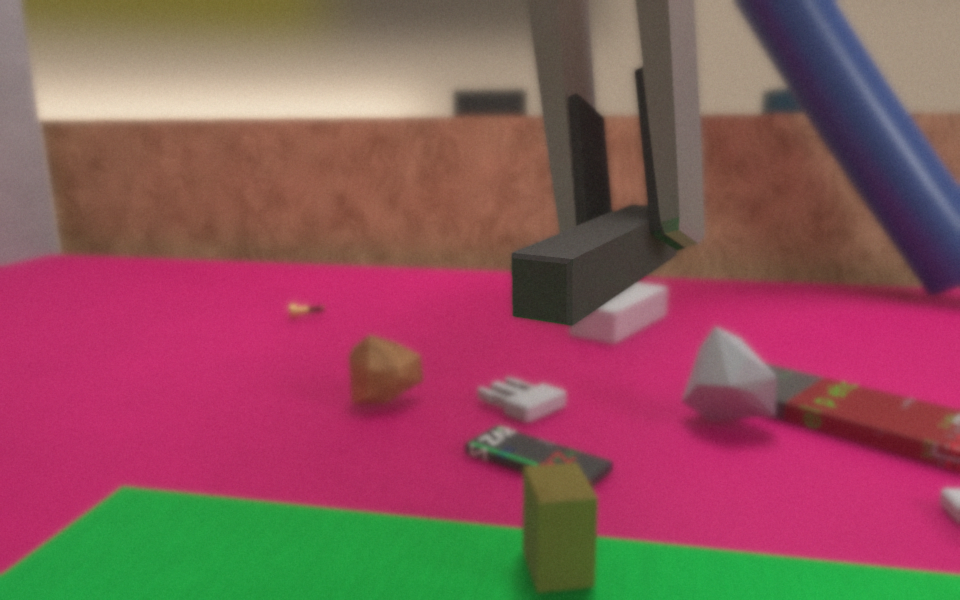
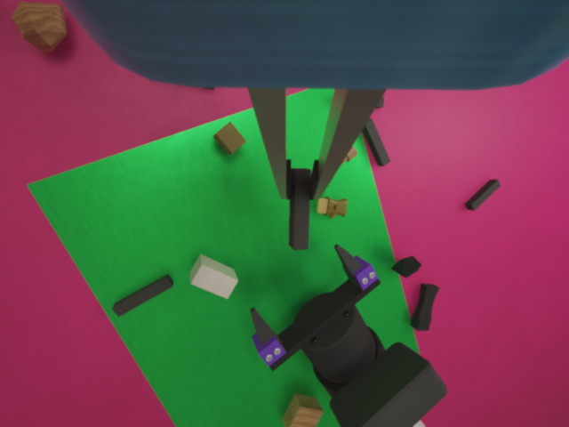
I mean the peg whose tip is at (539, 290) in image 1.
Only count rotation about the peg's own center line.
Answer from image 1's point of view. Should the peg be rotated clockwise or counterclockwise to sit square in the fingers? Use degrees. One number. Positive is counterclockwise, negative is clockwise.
18.9
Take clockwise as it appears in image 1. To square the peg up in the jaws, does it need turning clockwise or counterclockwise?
Counterclockwise
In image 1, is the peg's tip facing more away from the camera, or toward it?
Toward
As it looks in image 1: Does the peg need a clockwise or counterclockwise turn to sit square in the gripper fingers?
Counterclockwise
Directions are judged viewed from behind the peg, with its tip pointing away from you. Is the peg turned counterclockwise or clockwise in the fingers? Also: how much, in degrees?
Counterclockwise, 18.9 degrees
